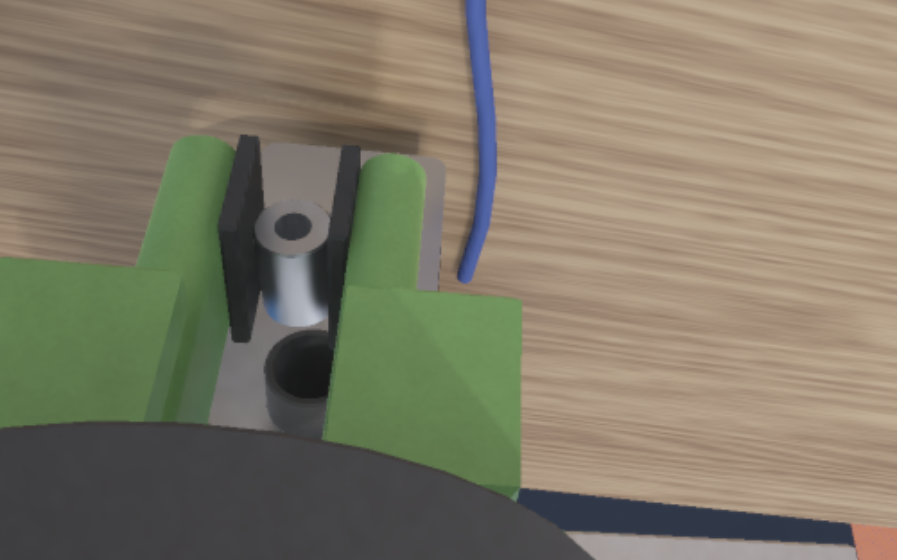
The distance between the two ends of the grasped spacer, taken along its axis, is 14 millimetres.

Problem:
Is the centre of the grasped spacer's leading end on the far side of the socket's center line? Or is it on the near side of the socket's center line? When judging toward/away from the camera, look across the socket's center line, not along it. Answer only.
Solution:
Near side
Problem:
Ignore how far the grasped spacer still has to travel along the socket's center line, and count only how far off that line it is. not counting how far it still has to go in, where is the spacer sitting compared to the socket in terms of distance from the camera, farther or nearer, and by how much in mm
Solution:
nearer, 5.0 mm
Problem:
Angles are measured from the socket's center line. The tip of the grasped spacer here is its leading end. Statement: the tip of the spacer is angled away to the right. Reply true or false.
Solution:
true
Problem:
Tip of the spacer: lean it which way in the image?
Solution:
Left
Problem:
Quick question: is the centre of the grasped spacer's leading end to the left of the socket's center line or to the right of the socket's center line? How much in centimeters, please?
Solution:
0.12 cm left
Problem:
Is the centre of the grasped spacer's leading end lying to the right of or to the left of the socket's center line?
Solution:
Left
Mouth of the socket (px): x=311, y=365
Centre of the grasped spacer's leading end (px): x=300, y=297
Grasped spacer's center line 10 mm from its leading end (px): x=295, y=248
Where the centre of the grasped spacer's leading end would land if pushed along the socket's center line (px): x=304, y=394
